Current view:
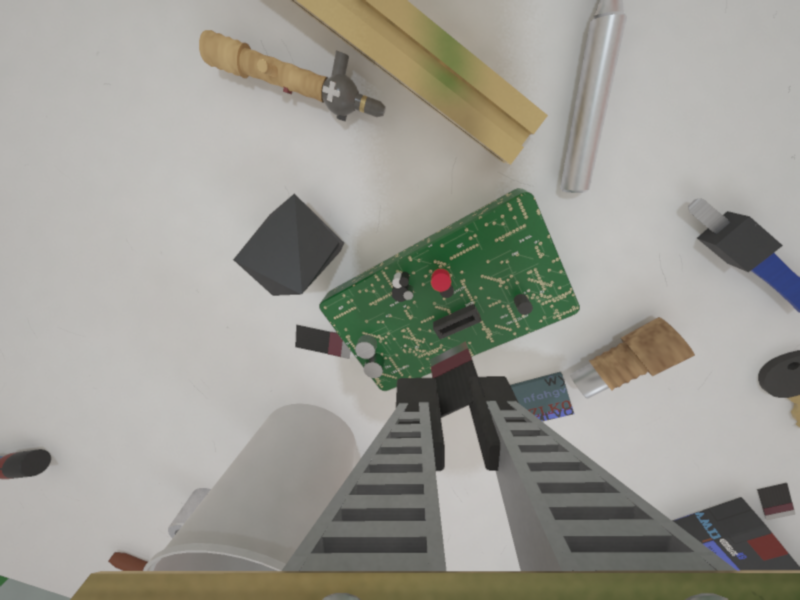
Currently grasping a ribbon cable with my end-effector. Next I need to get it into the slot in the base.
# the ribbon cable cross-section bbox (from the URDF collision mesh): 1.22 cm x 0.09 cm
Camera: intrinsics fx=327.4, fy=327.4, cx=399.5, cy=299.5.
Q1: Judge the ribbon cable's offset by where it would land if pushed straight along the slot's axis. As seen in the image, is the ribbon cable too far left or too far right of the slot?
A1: Too far left
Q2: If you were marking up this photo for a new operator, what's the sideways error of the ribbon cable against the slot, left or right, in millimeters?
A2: Left, 4 mm
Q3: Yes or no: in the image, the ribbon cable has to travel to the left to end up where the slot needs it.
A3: No
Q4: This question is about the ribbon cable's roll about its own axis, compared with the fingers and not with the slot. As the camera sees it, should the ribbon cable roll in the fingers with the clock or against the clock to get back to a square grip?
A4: with the clock
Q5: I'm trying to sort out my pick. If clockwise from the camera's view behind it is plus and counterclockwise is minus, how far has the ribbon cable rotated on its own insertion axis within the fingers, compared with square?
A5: -29°
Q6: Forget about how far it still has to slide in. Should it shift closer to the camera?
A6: No
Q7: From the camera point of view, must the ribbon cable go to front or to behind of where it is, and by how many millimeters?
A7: To behind, 4 mm
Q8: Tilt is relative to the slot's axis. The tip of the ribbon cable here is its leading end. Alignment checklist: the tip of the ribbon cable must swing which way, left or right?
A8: right
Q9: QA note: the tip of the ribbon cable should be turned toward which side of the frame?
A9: Right
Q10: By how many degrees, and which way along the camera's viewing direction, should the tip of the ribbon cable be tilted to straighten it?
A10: 4° toward the camera
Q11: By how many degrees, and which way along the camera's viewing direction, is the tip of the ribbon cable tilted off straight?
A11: 4° away from the camera
